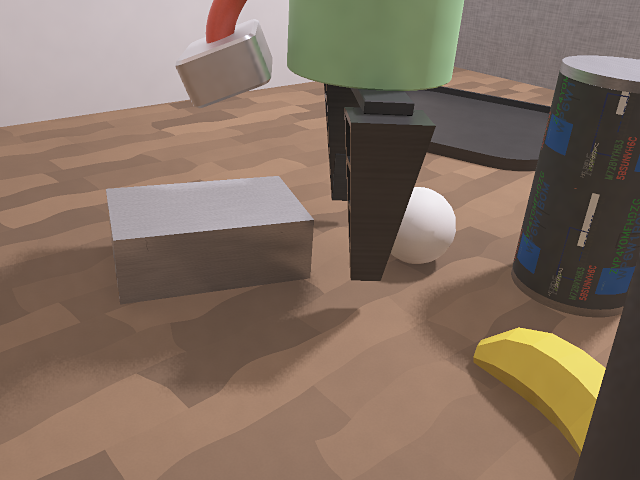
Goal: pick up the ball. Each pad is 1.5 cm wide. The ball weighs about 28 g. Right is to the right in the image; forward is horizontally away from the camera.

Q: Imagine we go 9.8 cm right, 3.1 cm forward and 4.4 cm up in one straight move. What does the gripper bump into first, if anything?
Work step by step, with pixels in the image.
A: Path of the gripper's tip: (352, 233) to (519, 153)
Height above the table: 1.7 cm to 6.1 cm
After 8.6 cm, a finger hits the can at (575, 67).
Answer: The can
